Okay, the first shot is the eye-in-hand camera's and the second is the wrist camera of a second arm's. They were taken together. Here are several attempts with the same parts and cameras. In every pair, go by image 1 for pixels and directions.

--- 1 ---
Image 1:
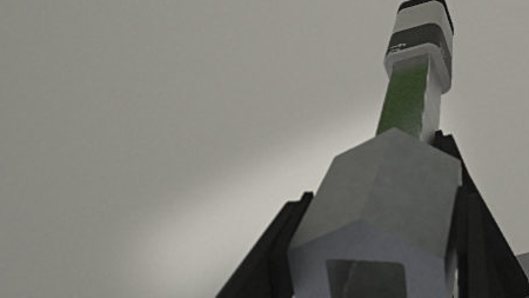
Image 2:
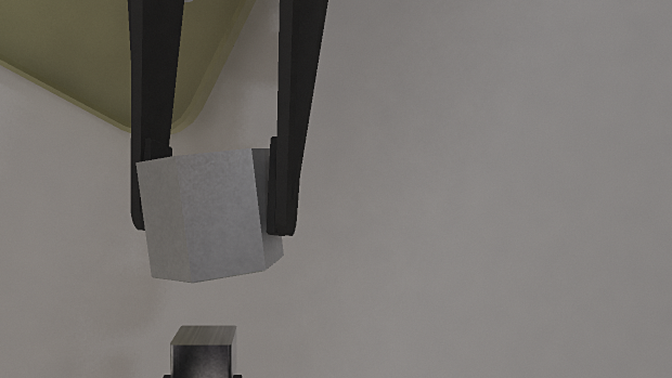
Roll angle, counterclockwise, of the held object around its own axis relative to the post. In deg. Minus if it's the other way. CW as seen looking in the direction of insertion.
-15
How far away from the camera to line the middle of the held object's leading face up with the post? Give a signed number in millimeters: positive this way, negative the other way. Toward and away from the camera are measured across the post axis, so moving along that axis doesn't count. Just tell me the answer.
6.3
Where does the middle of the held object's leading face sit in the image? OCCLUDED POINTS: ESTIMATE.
(400, 187)
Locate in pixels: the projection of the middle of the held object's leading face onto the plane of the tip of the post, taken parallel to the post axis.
(406, 148)

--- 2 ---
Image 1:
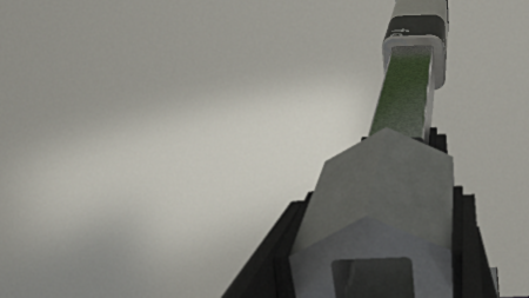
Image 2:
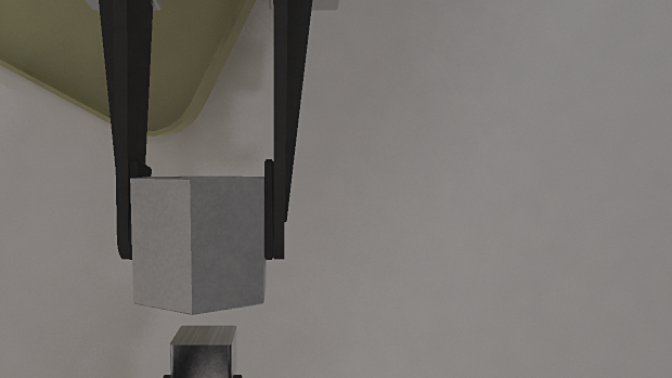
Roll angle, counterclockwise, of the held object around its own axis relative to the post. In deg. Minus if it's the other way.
0
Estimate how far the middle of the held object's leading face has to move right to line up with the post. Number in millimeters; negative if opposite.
0.0
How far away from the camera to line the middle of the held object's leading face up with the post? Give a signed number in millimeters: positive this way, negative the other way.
0.0
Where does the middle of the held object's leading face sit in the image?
(392, 188)
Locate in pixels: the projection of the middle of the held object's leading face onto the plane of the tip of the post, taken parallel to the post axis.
(396, 162)

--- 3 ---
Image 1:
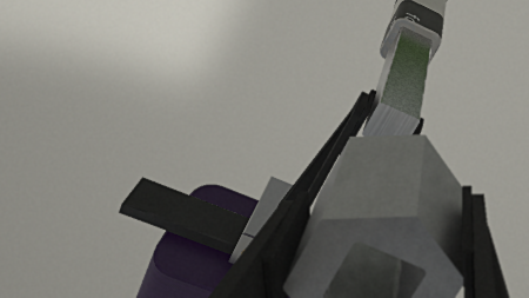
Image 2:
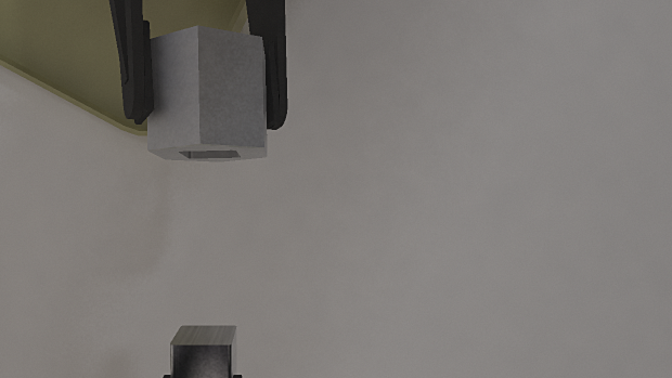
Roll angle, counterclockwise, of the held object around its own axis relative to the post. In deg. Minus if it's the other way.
-1
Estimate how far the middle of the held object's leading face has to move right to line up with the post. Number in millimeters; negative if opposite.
-3.5
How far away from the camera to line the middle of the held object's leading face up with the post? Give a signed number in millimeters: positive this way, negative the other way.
13.7
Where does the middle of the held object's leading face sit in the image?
(391, 190)
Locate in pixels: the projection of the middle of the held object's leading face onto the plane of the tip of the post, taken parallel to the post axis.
(412, 89)

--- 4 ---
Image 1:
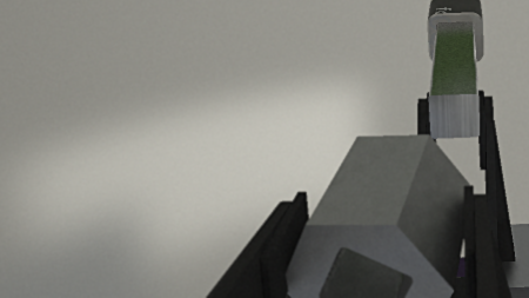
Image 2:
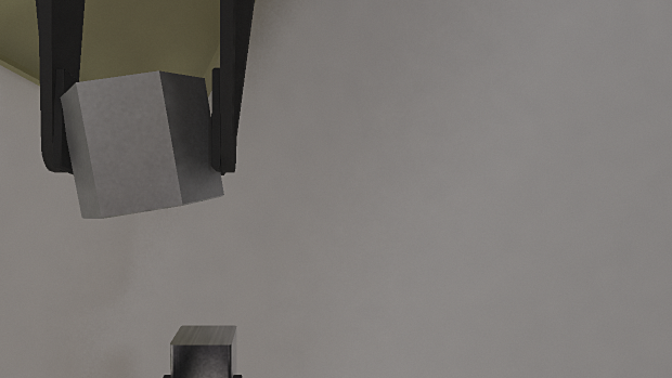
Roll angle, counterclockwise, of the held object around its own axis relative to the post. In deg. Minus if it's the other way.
-25
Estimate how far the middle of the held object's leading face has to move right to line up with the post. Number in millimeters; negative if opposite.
10.4
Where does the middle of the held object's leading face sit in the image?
(403, 188)
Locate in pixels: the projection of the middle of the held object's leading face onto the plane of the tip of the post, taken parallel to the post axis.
(413, 117)

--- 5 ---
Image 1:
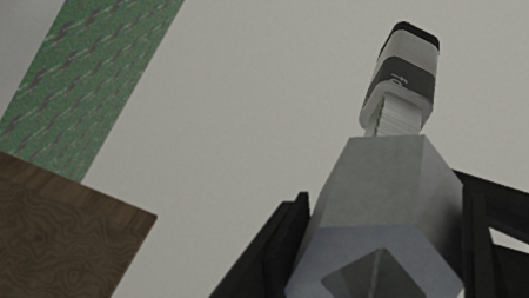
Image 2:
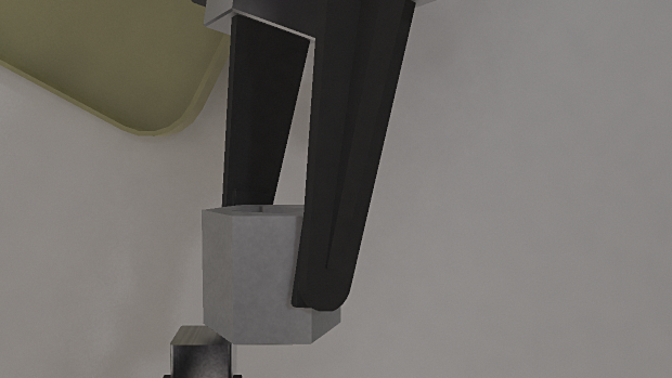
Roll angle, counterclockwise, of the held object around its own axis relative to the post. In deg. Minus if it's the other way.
-29
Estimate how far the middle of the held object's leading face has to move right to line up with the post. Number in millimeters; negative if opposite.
-2.9
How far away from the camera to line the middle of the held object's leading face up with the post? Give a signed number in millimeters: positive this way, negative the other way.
14.2
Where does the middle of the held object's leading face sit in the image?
(392, 188)
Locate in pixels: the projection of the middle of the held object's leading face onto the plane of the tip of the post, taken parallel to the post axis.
(393, 182)

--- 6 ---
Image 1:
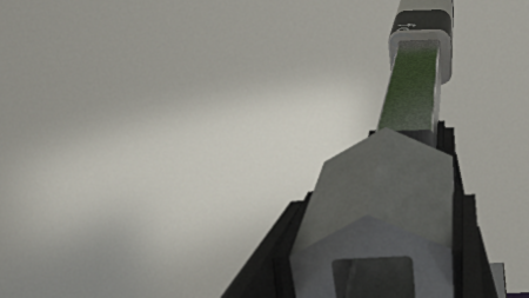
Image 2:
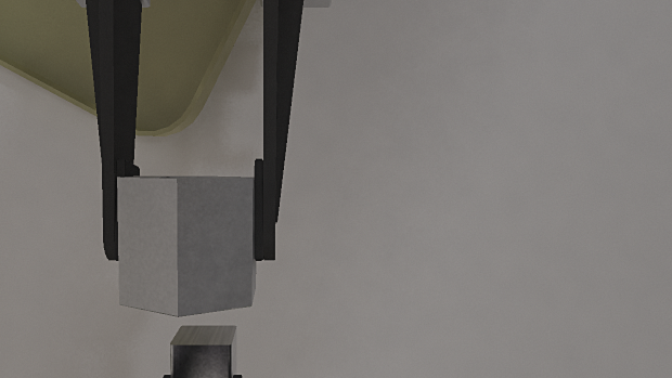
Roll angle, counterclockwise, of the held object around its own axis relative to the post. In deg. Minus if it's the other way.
0
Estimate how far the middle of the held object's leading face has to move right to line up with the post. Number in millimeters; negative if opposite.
1.8
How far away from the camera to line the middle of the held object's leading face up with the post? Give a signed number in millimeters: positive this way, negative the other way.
-2.3
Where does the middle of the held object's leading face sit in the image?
(391, 188)
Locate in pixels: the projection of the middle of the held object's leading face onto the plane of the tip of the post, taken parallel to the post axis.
(395, 162)
